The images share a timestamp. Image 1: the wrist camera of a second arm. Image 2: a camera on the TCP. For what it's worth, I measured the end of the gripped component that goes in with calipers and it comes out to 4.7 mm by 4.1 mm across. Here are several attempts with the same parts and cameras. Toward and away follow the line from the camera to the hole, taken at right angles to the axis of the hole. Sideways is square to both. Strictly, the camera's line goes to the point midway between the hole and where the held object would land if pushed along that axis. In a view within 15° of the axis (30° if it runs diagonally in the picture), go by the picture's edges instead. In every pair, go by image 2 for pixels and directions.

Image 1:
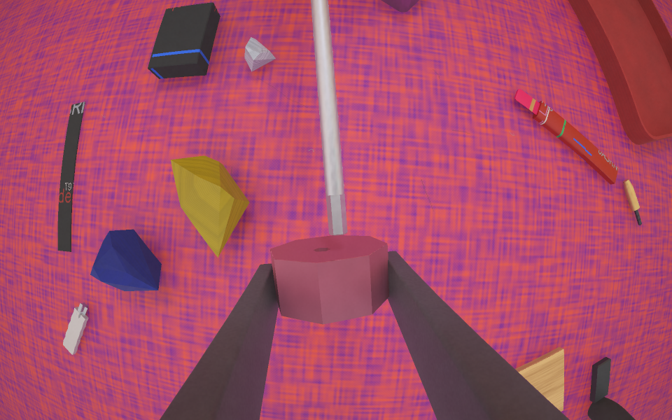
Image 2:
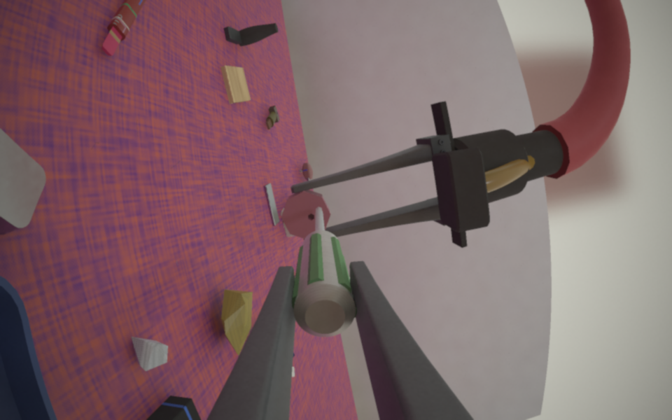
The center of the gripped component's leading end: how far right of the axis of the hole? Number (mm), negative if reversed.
5.3

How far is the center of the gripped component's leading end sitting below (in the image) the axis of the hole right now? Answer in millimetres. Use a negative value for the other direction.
-5.8

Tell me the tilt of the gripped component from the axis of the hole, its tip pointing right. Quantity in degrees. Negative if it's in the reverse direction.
0

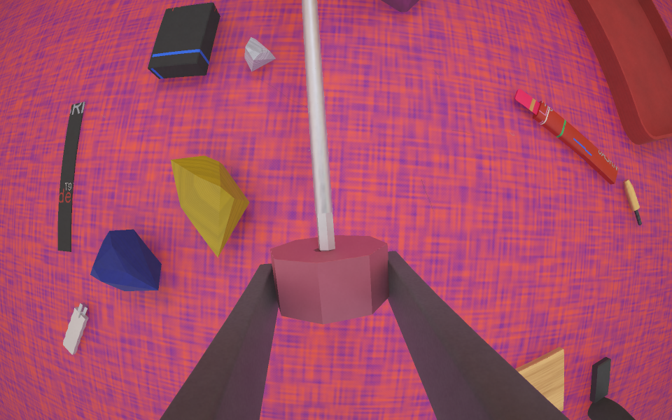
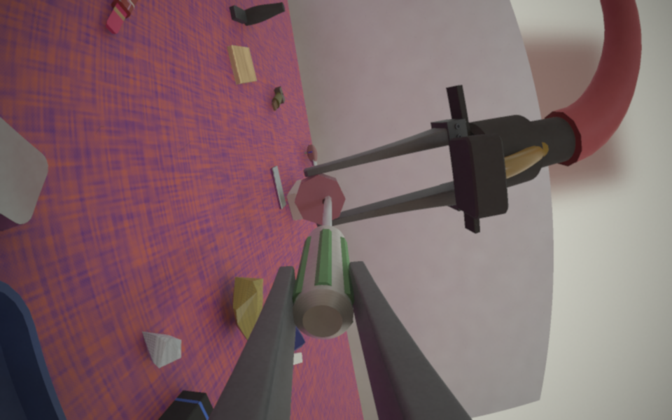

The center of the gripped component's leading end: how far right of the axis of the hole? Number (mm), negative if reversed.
1.7

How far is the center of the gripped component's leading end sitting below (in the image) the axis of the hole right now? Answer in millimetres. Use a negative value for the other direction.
-1.8

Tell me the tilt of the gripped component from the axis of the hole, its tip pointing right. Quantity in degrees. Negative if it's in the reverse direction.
3

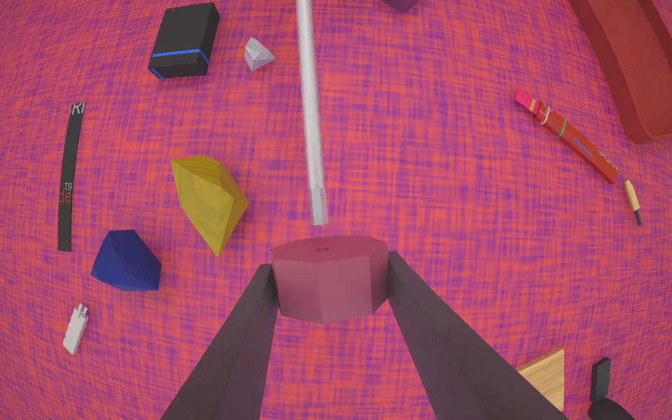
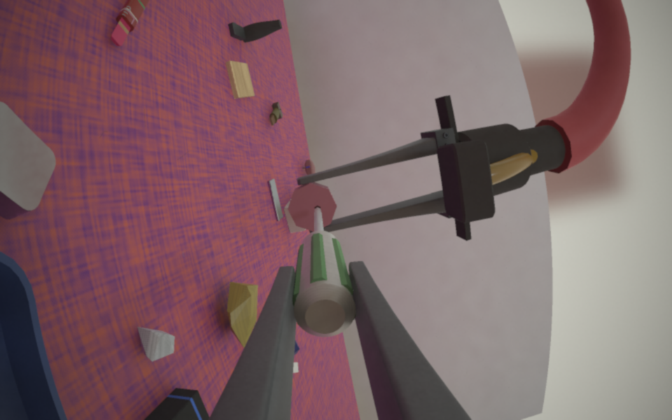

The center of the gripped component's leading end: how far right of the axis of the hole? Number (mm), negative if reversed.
0.0

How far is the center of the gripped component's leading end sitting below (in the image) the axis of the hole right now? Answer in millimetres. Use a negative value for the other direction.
0.0

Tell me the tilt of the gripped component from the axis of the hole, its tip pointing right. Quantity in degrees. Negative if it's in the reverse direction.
0

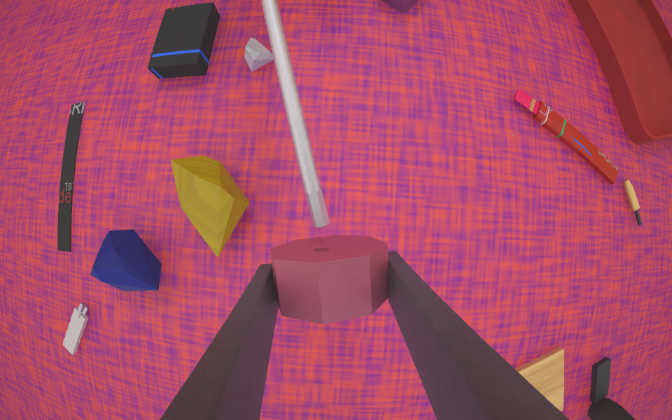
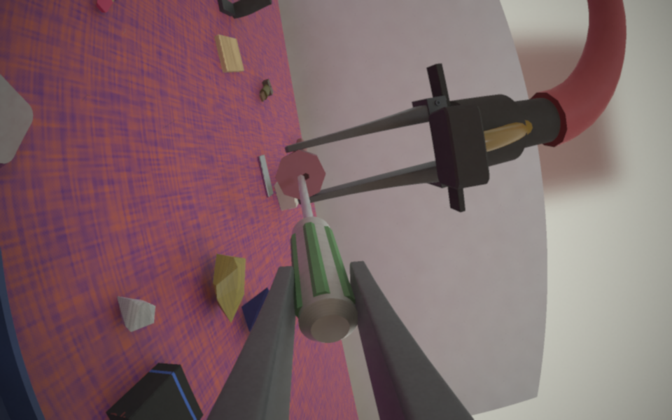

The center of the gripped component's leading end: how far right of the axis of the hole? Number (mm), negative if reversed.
-3.2

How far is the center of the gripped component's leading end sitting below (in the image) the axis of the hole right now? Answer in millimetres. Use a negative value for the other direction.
0.2

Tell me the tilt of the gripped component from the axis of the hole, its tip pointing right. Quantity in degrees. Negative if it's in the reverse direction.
-4

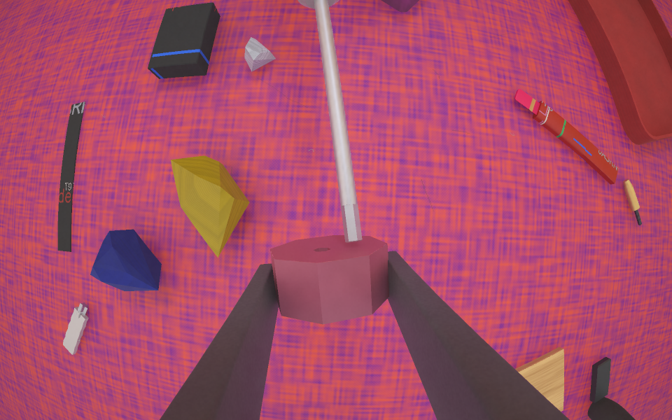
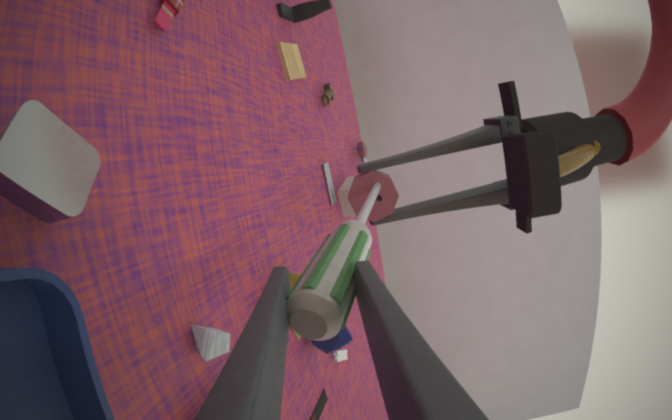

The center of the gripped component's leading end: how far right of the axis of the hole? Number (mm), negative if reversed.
-1.1

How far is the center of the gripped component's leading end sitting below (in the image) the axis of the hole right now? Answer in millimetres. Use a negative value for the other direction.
-8.8

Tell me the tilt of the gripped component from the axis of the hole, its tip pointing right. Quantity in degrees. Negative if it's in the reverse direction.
10

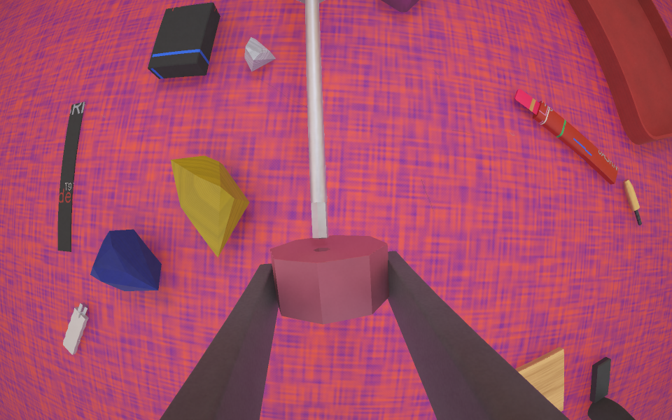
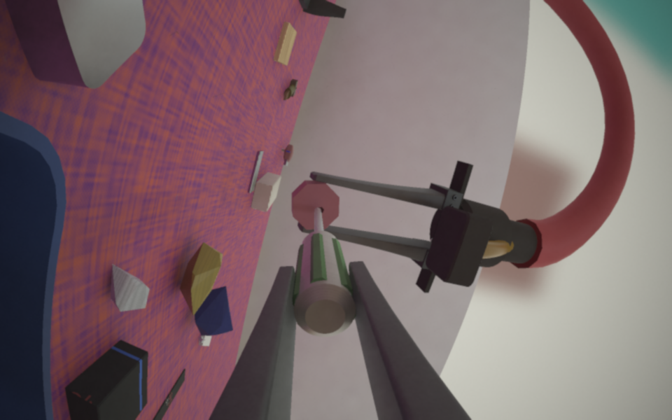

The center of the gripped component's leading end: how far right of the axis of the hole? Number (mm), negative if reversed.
-1.8

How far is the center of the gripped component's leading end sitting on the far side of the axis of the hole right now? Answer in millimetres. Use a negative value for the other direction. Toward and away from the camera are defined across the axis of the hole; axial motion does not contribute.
-1.5

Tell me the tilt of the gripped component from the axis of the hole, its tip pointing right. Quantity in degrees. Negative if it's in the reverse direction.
4
